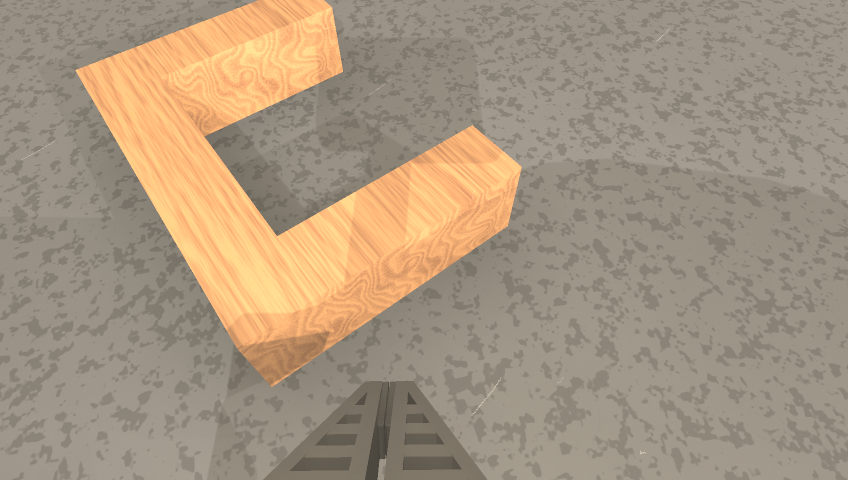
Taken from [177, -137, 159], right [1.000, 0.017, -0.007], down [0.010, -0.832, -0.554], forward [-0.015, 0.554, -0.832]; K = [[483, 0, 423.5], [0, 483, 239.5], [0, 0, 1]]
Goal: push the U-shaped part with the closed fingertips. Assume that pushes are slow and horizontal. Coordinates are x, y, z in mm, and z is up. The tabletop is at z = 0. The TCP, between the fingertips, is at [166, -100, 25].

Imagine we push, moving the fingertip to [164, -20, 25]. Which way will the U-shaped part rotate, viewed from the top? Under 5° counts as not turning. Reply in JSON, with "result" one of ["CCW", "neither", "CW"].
{"result": "CCW"}

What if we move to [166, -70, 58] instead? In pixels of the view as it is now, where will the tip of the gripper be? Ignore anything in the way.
[387, 240]

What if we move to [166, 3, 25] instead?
[403, 130]
